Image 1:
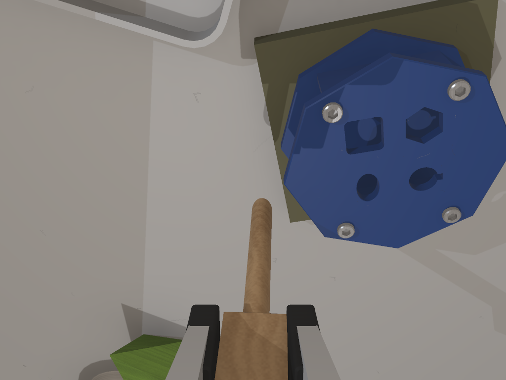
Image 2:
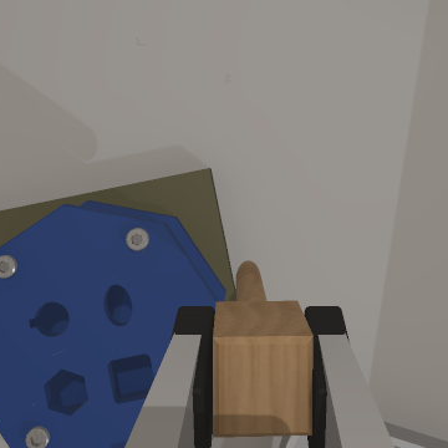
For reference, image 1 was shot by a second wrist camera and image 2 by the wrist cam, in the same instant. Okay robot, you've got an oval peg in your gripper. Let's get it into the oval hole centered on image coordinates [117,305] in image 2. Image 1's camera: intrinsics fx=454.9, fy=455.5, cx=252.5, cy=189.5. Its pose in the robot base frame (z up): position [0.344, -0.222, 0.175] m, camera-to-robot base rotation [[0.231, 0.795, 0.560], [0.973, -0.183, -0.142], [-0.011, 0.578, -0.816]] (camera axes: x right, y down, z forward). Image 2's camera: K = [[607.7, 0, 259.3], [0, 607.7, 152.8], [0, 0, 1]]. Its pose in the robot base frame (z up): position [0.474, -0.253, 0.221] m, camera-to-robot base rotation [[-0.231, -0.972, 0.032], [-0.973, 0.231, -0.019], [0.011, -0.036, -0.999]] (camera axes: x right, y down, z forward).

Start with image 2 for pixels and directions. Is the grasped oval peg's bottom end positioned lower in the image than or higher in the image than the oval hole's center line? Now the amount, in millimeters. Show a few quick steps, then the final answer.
Tip at [248, 280], oval hole at [117, 305]
Gap along the axis ≈ 3.8 mm
Pushed straight in, it lands at [248, 278]
Its miss has a component of 27.2 px up in the image
Scale that way ≈ 3.39 px/mm
Offset = 27.2 / 3.39 = 8.0 mm
Answer: higher, 8.0 mm
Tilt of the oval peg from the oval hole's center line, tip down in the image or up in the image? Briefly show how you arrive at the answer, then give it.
Tip at [248, 280]
50 mm back along its center line: [255, 332]
If it were straight, that would be at [246, 321]
The difference has a component of 10.3 px down in the image
At about 4.82 px/mm, that's 10.3 / 4.82 = 2.1 mm
Its rear end leans asin(2.1 / 50) = 2° that way, so its tip points up in the image
Answer: up
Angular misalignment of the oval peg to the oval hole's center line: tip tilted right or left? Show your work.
Tip at [248, 280]
50 mm back along its center line: [255, 332]
If it were straight, that would be at [246, 321]
The difference has a component of 9.2 px right
At about 4.78 px/mm, that's 9.2 / 4.78 = 1.9 mm
Its rear end leans asin(1.9 / 50) = 2° that way, so its tip points left
Answer: left
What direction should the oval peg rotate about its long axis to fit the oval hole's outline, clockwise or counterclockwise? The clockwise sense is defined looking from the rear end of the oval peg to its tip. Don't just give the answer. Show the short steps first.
Across its tip, its midline runs from [235, 280] to [260, 280]
Matched to the oval hole, that would run from [235, 283] to [260, 277]
So it's rolled about 12° clockwise
Answer: counterclockwise
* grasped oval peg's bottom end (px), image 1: [262, 211]
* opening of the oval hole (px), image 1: [368, 187]
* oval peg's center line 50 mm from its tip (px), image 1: [256, 315]
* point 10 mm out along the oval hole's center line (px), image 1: [373, 204]
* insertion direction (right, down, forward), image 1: [0.01, -0.58, 0.82]
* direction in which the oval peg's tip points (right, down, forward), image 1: [0.05, -0.54, 0.84]
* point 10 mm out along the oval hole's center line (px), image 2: [109, 313]
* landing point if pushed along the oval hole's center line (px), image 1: [261, 204]
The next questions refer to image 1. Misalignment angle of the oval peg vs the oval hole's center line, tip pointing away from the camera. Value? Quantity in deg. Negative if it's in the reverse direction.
+3
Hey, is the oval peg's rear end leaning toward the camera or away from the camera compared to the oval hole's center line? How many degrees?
toward, 3°
